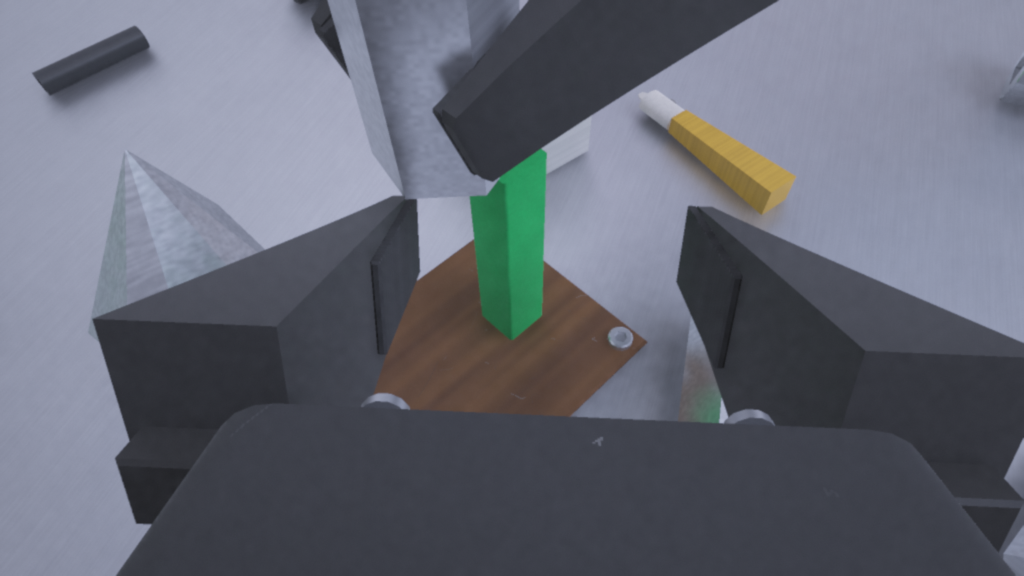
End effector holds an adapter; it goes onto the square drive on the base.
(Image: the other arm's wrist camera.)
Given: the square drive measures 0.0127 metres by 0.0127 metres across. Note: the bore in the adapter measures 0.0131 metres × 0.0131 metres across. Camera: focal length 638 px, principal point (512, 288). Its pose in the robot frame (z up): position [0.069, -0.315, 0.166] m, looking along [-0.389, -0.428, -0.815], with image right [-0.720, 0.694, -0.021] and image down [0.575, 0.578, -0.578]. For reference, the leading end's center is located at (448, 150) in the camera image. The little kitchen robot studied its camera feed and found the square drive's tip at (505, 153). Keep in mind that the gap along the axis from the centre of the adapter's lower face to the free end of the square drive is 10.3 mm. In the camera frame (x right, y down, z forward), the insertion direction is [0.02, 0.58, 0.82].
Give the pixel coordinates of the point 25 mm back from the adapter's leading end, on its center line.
(428, 28)
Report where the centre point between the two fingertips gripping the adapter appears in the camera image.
(397, 104)
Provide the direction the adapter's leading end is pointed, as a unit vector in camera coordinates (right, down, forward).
[0.04, 0.58, 0.81]
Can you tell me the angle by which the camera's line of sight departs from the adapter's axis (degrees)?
48°
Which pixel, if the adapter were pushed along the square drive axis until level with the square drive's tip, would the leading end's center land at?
(453, 189)
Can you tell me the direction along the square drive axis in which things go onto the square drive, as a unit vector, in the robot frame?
[0.00, 0.00, -1.00]
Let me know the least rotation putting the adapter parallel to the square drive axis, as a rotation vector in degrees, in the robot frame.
[-1, -1, 0]
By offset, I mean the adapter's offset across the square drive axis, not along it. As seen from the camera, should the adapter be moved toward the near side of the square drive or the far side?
far
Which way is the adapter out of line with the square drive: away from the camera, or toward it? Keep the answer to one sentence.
It is out of line toward the camera.
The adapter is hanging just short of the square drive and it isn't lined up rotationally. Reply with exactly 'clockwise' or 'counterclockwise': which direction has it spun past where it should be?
counterclockwise
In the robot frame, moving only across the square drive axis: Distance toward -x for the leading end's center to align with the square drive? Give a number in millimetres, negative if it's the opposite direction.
14
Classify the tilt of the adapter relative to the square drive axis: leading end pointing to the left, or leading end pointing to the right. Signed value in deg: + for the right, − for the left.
1
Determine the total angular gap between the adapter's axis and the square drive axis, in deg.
1°
